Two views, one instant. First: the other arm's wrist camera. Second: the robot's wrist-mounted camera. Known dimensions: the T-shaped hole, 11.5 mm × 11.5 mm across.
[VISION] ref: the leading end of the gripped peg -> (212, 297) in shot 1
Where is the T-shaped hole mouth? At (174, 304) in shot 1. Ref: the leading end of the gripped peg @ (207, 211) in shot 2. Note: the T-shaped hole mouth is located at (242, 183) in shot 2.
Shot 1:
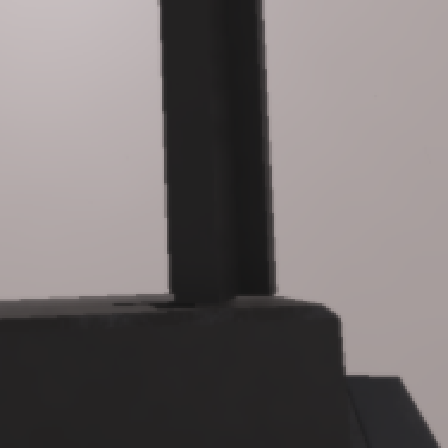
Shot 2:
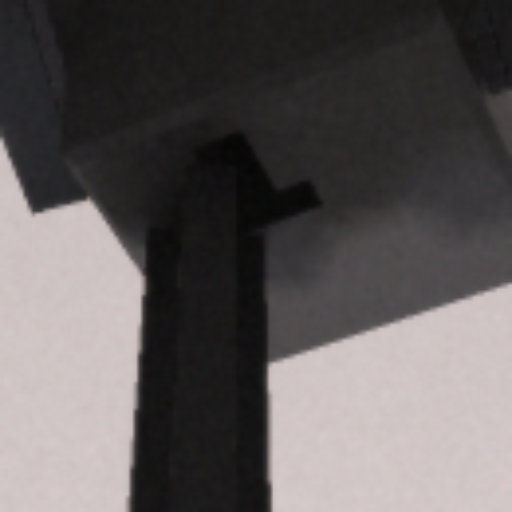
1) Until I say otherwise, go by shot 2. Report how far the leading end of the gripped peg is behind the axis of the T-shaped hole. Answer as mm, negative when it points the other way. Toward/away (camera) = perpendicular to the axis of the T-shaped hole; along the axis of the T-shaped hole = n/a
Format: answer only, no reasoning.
2.9

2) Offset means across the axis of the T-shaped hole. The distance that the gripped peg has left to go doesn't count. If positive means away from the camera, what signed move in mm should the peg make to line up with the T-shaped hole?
-2.9 mm

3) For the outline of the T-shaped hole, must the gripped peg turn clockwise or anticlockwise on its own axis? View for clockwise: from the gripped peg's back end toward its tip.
anticlockwise

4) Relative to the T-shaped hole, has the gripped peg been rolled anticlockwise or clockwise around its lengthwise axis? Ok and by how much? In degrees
clockwise, 28°

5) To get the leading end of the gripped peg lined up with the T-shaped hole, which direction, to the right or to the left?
right

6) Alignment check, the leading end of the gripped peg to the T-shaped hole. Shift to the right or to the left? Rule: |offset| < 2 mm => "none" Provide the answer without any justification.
right
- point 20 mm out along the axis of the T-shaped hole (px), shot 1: (165, 111)
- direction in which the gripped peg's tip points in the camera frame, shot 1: [0.02, 0.99, -0.15]
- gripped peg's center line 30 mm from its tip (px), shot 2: (202, 445)
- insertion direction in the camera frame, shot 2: [0.01, -0.61, 0.79]
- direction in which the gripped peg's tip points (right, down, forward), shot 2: [0.04, -0.57, 0.82]
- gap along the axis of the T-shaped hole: 0.5 mm
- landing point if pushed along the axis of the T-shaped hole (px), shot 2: (207, 208)
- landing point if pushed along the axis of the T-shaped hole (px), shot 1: (212, 302)
